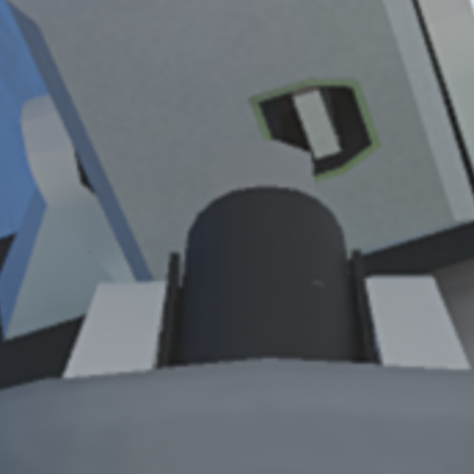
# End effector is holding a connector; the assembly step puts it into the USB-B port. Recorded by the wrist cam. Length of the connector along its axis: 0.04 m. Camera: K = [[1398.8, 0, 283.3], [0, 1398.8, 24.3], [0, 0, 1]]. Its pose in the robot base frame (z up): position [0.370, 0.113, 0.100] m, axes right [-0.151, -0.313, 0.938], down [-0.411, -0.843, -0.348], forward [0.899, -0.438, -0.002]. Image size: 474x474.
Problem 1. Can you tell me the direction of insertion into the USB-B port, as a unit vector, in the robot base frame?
[1.00, 0.00, 0.09]
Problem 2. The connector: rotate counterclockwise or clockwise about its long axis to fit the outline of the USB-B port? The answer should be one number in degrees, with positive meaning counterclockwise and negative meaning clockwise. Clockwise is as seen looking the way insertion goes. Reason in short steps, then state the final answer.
Across its tip, its midline runs from (217, 186) to (311, 185)
Matched to the USB-B port, that would run from (220, 199) to (308, 172)
So it's rolled about 18° clockwise
Answer: 18
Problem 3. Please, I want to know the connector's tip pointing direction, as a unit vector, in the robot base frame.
[0.99, -0.14, 0.09]
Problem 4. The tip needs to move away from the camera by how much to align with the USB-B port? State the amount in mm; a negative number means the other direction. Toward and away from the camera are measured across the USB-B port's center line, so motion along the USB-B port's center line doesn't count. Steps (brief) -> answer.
Tip at (264, 185), USB-B port at (317, 129)
Gap along the axis ≈ 10.3 mm
Pushed straight in, it lands at (257, 119)
Its miss has a component of 17.8 px toward the camera
Scale that way ≈ 10.14 px/mm
Offset = 17.8 / 10.14 = 1.8 mm
Answer: 1.8
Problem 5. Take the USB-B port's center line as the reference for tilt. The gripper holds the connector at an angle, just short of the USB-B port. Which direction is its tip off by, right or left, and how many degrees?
Right, 2 degrees
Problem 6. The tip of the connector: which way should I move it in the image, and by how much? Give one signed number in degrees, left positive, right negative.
2°
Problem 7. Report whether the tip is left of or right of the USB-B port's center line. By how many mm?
5.0 mm left
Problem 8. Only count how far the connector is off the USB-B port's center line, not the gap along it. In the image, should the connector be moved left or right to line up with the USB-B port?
Right
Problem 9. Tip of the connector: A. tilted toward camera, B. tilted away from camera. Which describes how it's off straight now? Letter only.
B
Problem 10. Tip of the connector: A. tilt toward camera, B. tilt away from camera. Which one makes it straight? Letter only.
A
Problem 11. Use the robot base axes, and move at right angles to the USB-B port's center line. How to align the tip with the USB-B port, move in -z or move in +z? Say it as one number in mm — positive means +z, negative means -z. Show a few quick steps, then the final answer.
Move right ≈ 5.0 mm, along [-0.09, -0.20, 0.98]
Move away from the camera ≈ 1.8 mm, along [0.02, -0.98, -0.20]
z: 5.0 × 0.98 + 1.8 × -0.2 = 4.5 mm
Answer: 4.5
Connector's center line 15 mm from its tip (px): (266, 280)
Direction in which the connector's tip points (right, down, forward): [-0.02, -0.32, 0.95]
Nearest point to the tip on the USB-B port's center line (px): (329, 195)
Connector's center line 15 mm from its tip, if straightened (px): (276, 304)
